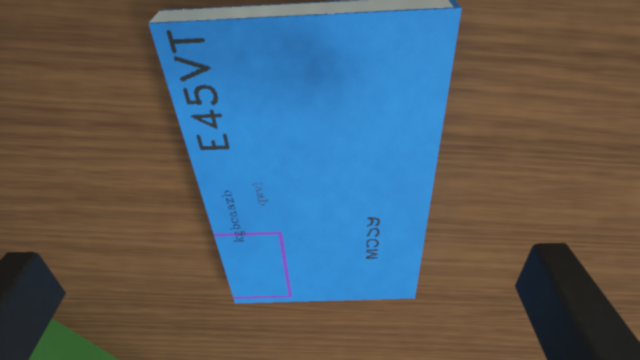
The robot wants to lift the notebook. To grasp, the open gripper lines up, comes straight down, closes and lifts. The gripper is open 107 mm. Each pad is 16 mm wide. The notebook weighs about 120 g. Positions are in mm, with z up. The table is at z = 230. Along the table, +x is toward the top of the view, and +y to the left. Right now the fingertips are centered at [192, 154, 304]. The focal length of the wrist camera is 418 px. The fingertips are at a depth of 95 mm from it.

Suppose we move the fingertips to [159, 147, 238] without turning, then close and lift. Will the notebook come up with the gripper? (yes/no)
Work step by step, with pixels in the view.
Open fingertips: [186, 192] and [454, 186]
Their height above the table: 8 mm
Way in: clear.
The fingers overlap it by 4 mm from their tips.
Width at the pads: 89 mm
Once gripped, the pads press on it head-on.
Weight: about 120 g
Center of mass: [316, 187], 1 mm horizontally from the middle of where it's gripped
The pads can hold that.
Answer: yes
